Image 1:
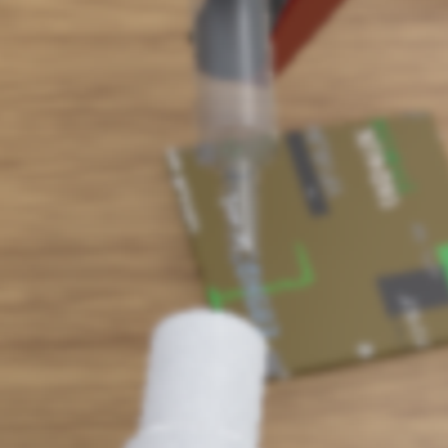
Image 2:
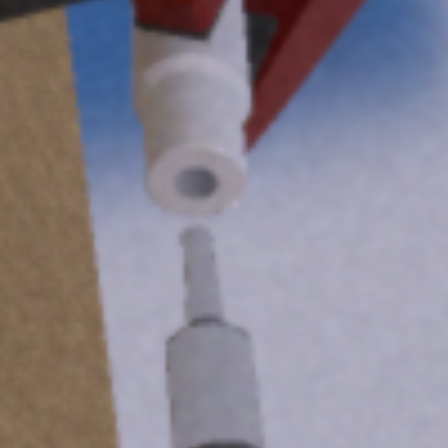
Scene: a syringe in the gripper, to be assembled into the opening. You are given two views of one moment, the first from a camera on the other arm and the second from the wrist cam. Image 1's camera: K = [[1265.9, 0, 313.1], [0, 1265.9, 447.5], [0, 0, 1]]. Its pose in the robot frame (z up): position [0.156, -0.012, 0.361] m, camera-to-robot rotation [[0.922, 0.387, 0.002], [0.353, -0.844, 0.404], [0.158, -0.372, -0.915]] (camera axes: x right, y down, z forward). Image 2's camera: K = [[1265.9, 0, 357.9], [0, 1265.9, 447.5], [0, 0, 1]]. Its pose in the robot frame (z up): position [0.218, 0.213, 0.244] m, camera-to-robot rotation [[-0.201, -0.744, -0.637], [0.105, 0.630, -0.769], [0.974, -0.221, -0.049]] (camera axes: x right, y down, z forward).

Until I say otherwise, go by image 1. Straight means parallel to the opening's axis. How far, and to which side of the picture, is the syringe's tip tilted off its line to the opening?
8° to the right
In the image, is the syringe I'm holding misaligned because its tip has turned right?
Yes
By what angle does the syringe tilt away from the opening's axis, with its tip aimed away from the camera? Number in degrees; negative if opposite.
1
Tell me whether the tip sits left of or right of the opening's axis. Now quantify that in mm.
3.0 mm right
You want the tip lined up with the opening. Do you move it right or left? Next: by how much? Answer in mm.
3.0 mm left
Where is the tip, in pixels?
(244, 259)
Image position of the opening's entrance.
(210, 340)
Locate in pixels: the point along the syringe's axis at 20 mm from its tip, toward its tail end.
(236, 130)
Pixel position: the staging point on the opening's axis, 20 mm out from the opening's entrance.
(226, 206)
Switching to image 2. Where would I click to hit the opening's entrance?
(196, 183)
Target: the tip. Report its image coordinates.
(196, 233)
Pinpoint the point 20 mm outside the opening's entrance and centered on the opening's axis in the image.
(202, 296)
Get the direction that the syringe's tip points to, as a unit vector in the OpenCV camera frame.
[-0.14, -0.89, 0.43]
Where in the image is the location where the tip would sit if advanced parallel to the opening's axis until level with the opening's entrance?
(193, 167)
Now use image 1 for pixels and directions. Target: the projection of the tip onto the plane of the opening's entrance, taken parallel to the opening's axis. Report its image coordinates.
(234, 341)
